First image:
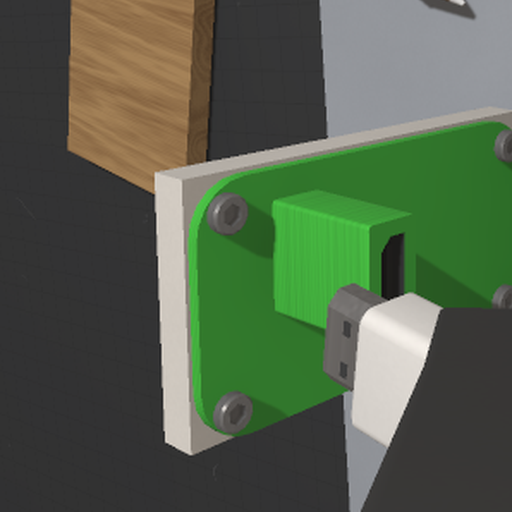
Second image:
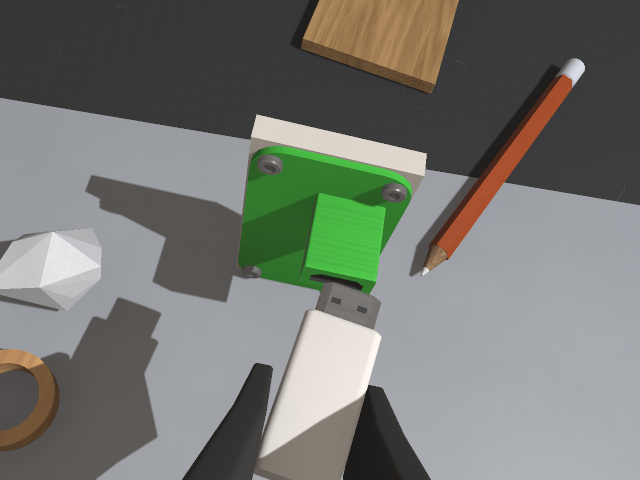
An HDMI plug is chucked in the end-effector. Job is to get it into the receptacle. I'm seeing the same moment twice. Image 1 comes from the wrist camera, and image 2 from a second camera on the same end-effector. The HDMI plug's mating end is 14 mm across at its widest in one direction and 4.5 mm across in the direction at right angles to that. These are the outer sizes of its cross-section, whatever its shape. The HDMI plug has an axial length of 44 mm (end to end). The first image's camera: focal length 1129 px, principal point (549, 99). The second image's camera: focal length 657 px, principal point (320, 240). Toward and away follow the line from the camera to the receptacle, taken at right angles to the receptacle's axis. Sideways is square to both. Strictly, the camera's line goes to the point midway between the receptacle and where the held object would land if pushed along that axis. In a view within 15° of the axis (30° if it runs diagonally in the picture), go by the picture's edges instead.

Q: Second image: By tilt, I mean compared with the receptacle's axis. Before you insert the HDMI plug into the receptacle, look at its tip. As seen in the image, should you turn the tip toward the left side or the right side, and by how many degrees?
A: The left side, 8 degrees
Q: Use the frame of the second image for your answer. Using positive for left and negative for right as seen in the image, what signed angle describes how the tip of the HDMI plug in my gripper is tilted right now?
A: -8°
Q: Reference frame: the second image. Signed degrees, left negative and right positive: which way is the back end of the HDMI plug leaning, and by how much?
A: -8°
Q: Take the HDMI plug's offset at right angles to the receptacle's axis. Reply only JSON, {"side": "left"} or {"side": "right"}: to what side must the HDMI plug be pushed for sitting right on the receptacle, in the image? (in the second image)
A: {"side": "left"}
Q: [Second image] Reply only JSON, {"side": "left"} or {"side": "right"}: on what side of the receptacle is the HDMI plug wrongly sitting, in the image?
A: {"side": "right"}
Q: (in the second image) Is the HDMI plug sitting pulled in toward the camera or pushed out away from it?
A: Pulled in toward the camera, 22.9 mm.
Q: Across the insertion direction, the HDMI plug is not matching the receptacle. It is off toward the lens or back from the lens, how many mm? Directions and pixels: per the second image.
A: Toward the lens, 22.9 mm.
